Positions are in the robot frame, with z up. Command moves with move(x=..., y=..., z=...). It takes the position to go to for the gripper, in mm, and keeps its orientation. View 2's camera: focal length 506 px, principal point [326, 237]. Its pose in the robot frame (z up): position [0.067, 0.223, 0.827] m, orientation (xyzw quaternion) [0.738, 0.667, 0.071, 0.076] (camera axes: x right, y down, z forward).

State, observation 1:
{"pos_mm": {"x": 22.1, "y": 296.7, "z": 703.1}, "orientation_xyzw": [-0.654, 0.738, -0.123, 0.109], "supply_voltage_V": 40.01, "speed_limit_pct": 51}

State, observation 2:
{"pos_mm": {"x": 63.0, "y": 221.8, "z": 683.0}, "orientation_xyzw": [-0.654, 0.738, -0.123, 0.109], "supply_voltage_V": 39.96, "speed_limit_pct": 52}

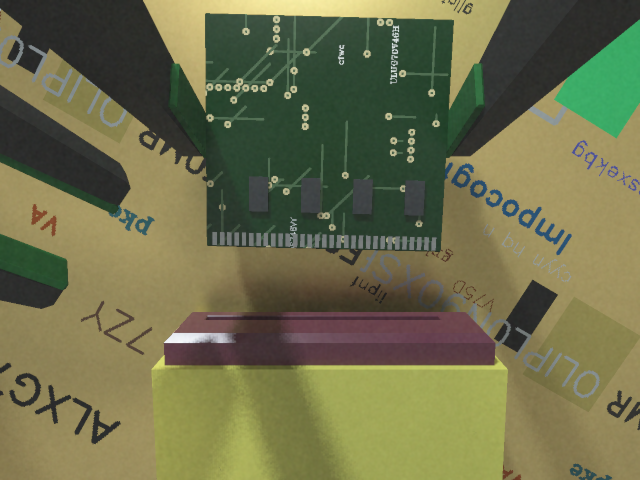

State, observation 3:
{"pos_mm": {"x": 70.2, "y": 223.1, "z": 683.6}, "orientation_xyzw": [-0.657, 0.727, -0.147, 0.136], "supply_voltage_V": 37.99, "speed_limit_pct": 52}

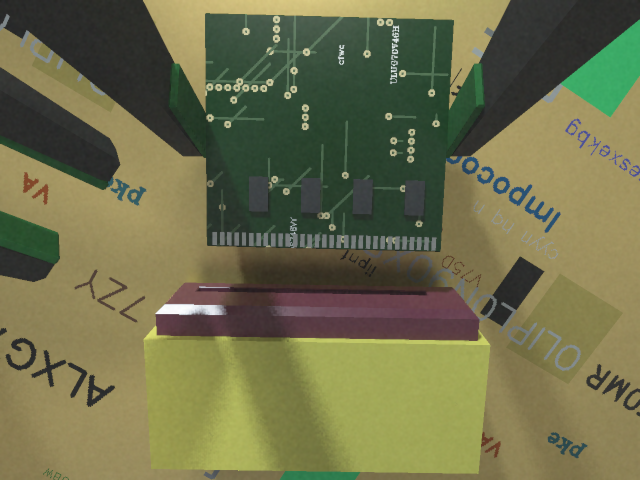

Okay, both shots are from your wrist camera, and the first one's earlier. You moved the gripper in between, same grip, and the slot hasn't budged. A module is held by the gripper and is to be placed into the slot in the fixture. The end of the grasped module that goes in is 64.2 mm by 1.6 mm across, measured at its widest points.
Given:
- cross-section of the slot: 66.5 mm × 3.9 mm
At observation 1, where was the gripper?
{"x": 22.1, "y": 296.7, "z": 703.1}
